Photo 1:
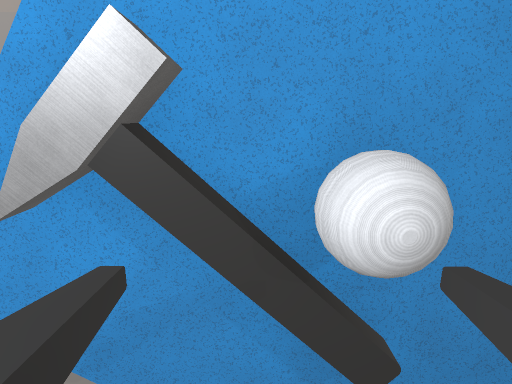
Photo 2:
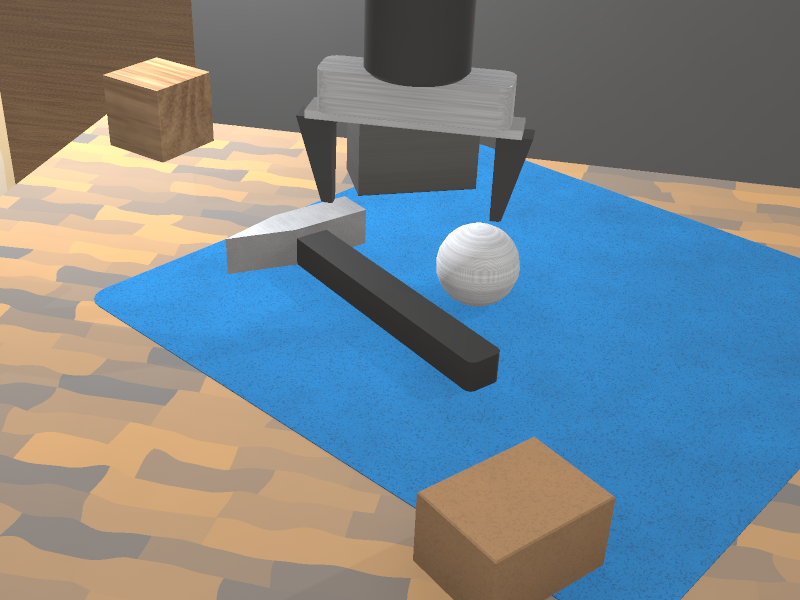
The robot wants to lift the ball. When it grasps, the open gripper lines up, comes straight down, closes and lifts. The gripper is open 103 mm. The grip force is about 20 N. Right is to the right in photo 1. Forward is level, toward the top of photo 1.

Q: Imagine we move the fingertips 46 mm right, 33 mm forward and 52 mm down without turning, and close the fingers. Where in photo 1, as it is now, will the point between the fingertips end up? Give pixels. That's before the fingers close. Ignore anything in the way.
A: (371, 155)

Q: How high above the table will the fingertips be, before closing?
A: 15 mm

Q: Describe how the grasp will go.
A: It slips out as the fingers close.
